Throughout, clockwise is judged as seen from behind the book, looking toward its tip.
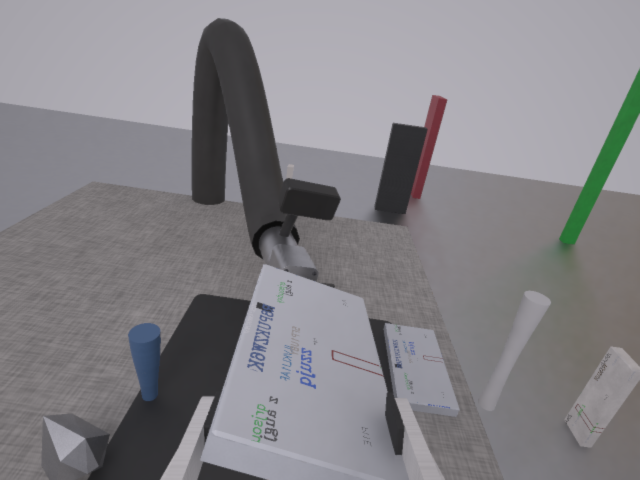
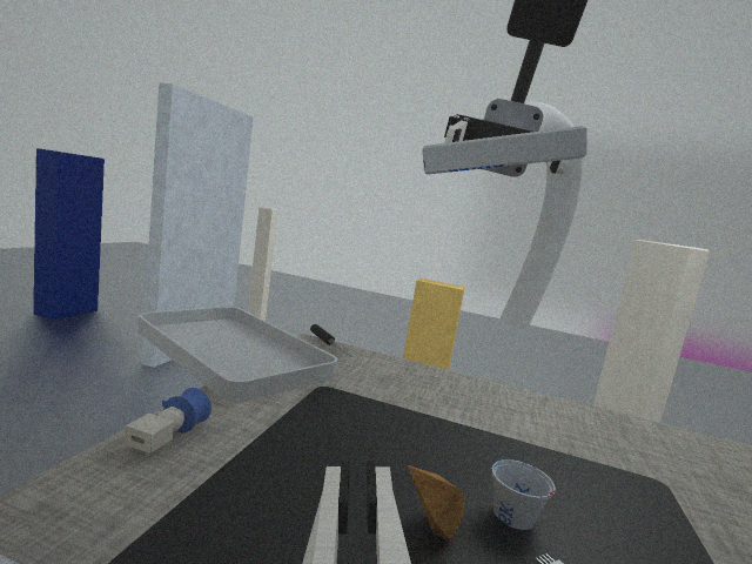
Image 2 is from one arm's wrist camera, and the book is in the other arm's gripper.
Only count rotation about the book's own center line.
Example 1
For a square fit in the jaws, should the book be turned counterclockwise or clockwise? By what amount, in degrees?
20° counterclockwise
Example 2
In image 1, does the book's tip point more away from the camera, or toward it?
Away
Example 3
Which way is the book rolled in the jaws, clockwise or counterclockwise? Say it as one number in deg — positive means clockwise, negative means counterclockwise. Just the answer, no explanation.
20
